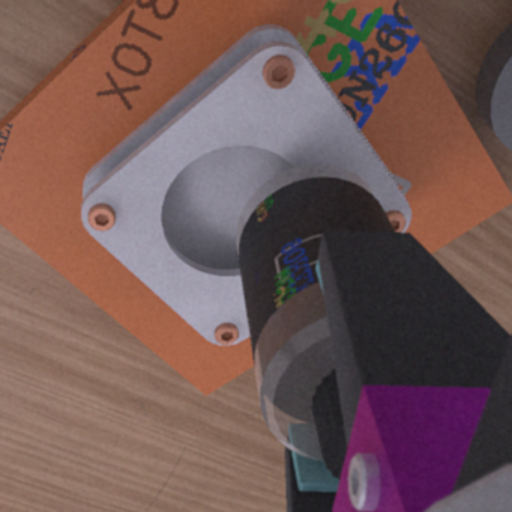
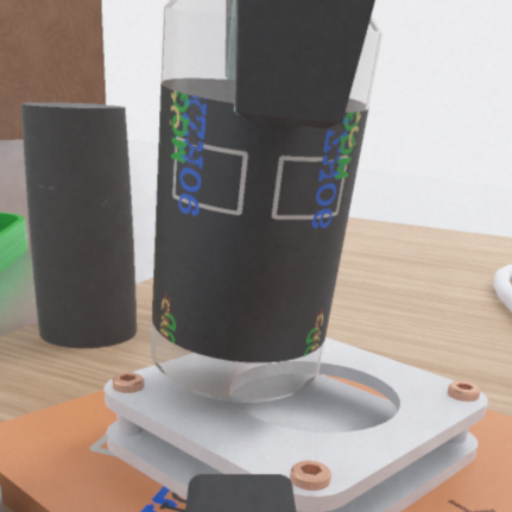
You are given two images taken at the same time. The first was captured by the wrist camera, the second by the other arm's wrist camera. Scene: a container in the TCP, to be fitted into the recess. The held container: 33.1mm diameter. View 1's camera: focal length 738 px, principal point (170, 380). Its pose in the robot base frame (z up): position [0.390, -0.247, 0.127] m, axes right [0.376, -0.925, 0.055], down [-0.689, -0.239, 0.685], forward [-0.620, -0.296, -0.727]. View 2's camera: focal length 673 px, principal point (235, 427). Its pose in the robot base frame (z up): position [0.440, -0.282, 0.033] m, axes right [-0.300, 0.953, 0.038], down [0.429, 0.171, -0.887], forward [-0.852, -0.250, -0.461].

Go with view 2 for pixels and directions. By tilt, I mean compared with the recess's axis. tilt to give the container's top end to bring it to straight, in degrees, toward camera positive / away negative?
-5°

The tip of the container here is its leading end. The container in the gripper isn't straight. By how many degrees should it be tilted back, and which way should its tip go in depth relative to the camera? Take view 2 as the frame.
5°, tip toward the camera

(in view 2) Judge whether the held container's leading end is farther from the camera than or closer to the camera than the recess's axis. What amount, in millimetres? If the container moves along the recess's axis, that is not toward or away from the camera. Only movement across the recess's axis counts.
closer, 1.5 mm

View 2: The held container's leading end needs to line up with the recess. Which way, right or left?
right

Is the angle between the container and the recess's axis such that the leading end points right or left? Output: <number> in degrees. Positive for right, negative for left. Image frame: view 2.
-4

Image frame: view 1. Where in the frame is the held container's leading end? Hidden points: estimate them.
(308, 230)

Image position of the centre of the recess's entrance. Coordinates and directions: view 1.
(234, 215)

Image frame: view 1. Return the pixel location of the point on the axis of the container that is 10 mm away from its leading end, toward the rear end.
(314, 251)

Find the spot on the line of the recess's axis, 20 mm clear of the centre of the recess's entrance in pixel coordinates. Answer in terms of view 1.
(246, 264)

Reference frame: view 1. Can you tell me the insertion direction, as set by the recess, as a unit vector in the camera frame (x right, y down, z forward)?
[-0.06, -0.68, 0.73]

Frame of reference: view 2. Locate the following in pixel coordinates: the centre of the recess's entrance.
(314, 393)

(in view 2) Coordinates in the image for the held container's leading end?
(234, 365)

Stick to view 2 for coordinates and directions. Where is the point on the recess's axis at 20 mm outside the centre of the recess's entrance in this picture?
(324, 296)

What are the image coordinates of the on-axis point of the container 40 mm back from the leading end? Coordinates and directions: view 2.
(259, 150)

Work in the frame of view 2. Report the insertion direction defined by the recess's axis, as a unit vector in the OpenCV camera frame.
[-0.04, 0.89, 0.46]

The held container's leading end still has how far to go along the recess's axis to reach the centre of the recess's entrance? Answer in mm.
5.5 mm

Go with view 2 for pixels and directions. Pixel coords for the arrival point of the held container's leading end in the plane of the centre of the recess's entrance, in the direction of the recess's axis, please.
(233, 390)

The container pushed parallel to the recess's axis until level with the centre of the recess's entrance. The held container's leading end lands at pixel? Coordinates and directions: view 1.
(303, 217)

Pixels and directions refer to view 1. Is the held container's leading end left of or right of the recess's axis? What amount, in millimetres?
right, 14.9 mm
